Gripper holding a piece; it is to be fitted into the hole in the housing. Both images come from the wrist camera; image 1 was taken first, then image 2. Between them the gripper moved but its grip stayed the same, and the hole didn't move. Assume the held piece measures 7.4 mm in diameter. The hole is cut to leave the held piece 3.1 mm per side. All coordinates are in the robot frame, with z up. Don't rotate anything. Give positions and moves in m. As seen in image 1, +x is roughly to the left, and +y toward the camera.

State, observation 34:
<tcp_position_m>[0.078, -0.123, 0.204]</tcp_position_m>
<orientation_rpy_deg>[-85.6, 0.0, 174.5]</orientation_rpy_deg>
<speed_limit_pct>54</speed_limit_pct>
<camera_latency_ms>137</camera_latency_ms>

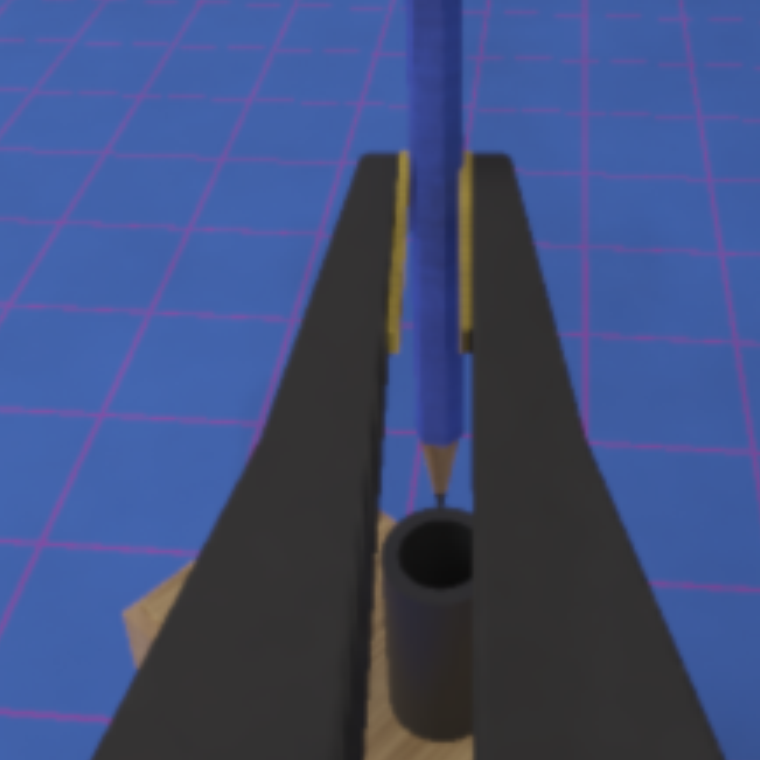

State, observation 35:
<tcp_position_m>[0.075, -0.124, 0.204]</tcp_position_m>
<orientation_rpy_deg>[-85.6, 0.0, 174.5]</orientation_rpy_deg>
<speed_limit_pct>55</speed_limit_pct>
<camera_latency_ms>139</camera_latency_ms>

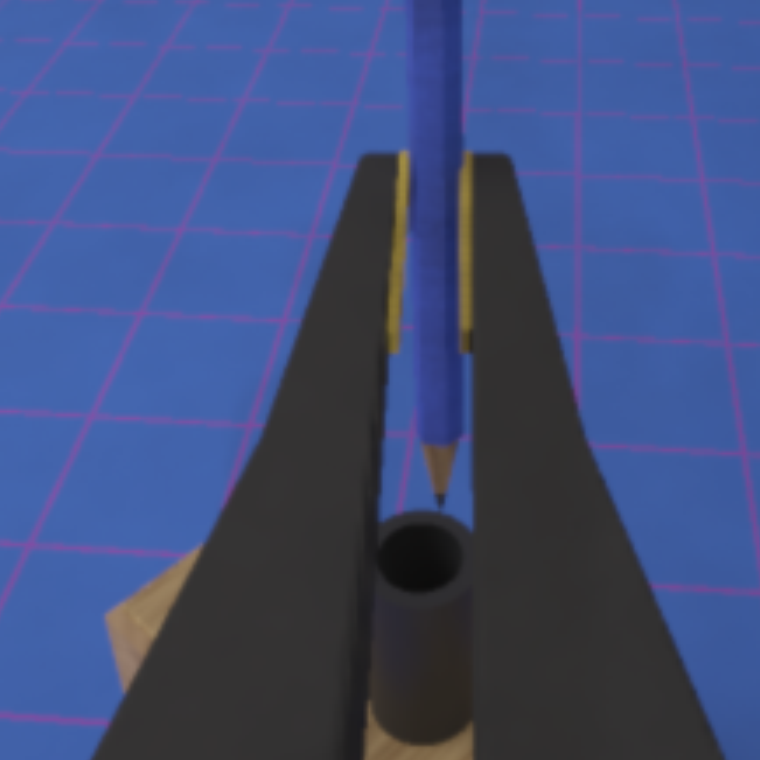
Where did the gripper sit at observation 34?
[0.078, -0.123, 0.204]

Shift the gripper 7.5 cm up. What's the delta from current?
[0.000, 0.000, 0.075]

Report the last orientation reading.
[-85.6, 0.0, 174.5]
